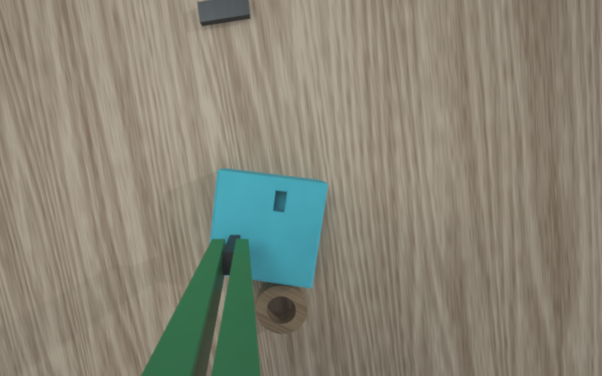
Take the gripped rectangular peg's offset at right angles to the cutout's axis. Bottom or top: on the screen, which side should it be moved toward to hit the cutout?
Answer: top
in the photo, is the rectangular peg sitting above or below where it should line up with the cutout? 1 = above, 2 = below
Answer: 2
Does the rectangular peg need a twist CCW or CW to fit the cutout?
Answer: It needs an 8° twist CW.
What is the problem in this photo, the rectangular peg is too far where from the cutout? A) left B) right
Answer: A
